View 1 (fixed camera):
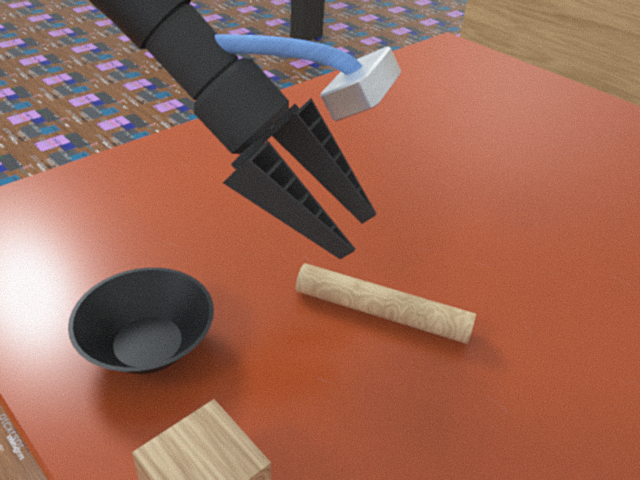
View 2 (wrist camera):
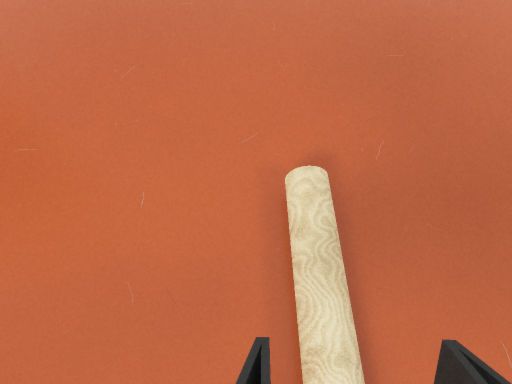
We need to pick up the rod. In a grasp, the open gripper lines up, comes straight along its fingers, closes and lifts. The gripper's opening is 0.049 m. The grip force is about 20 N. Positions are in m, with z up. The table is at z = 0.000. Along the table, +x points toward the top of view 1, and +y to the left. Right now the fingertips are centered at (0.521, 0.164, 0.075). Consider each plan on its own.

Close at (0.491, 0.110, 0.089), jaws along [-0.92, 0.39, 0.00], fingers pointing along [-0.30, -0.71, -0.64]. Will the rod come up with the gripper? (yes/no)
no

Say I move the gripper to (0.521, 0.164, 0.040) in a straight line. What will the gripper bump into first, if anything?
Nothing

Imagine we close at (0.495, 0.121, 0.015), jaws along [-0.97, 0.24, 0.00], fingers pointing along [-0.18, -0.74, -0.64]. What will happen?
It's held firmly, and lifts cleanly.

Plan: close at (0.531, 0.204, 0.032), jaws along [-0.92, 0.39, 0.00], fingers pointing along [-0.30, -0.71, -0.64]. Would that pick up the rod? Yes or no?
No

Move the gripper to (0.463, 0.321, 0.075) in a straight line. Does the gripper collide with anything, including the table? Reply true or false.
false

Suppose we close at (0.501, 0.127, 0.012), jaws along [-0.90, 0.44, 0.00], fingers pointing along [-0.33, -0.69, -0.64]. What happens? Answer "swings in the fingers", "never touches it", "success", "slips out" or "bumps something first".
success

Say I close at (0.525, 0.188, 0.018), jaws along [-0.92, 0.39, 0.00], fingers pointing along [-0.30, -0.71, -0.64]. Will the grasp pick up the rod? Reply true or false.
true

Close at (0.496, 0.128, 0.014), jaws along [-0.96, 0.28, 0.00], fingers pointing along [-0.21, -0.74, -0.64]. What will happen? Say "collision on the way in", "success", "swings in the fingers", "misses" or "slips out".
success

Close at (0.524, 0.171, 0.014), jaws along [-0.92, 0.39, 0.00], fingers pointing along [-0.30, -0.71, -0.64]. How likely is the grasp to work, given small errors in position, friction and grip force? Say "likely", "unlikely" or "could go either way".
likely
